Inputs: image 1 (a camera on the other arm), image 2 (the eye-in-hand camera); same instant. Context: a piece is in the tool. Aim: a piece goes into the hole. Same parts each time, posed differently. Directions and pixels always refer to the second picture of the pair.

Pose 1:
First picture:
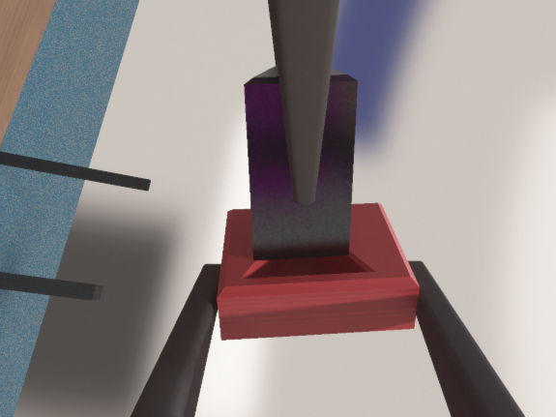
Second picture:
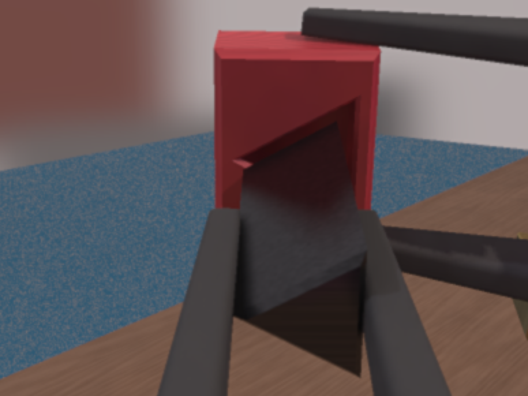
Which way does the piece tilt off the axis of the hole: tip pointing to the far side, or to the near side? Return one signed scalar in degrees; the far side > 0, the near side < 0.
0

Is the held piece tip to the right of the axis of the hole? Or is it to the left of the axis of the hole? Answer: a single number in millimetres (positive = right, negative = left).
-2.8

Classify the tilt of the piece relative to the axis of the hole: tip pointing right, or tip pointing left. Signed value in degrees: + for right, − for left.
0

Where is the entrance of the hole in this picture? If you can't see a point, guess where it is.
(315, 161)

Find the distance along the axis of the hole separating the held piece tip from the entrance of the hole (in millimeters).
0.2

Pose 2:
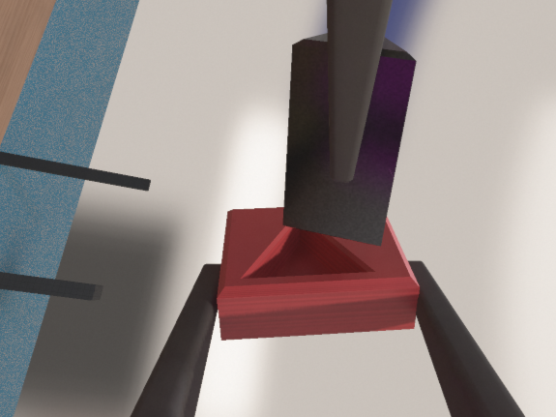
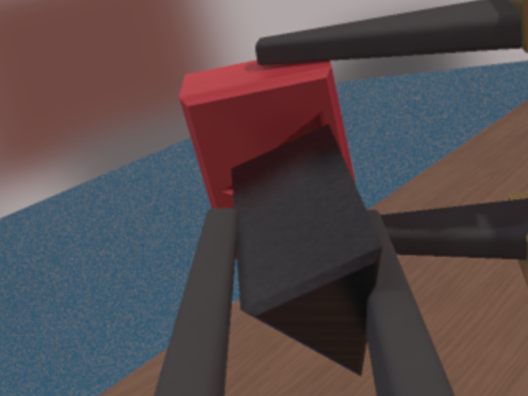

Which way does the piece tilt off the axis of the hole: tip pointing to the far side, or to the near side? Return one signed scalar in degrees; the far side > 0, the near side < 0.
4

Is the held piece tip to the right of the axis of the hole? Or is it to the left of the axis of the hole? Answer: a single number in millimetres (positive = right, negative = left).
-1.2

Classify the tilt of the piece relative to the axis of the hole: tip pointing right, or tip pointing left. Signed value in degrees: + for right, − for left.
-5

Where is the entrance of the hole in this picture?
(297, 176)

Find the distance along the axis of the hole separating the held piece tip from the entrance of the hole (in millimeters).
9.0
